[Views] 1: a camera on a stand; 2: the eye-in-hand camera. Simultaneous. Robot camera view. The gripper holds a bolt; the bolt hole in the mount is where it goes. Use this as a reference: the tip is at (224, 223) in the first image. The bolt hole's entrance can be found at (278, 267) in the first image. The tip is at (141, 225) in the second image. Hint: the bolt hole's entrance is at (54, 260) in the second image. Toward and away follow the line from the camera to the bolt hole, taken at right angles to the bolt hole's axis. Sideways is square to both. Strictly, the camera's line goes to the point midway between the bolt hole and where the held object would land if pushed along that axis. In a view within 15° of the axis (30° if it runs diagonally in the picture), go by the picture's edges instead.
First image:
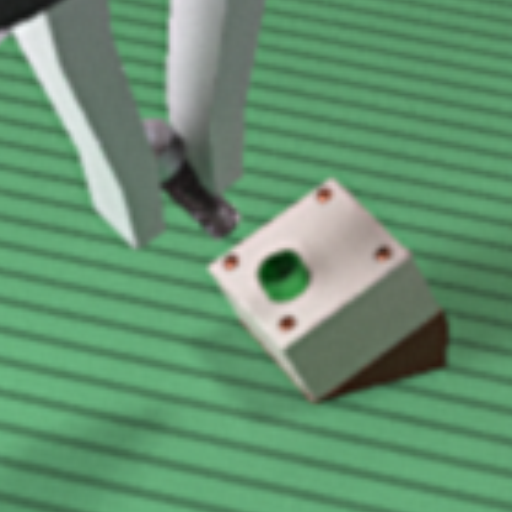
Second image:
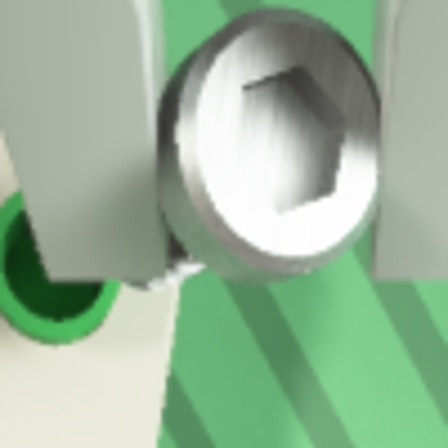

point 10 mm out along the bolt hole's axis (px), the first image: (263, 242)
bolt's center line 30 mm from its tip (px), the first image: (157, 157)
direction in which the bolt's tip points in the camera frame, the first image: [0.42, 0.45, 0.78]
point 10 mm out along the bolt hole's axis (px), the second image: (59, 245)
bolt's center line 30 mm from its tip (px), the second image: (257, 159)
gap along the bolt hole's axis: 23 mm
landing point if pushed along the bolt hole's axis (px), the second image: (121, 263)
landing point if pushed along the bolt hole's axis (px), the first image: (261, 283)
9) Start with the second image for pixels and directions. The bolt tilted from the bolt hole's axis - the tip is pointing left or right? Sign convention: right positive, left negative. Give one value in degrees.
-11.2
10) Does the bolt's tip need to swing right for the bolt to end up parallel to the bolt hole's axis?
yes
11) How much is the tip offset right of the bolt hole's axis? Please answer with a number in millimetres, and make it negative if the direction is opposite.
+6
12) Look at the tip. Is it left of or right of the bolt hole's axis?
right
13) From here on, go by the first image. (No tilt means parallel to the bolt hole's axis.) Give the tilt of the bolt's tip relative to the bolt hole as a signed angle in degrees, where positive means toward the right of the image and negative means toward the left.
+10.6°
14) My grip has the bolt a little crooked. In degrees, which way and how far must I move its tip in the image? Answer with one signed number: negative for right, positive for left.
10.6°
